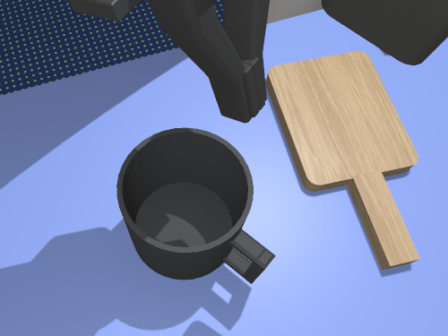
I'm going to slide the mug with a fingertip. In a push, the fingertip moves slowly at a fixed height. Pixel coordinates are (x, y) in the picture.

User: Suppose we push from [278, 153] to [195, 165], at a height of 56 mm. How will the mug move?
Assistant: It slides, and turns counterclockwise by about 35° (seen from above).

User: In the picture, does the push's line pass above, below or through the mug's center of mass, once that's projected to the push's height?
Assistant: Above it

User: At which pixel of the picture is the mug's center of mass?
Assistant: [190, 218]

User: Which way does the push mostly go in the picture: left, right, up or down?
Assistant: left
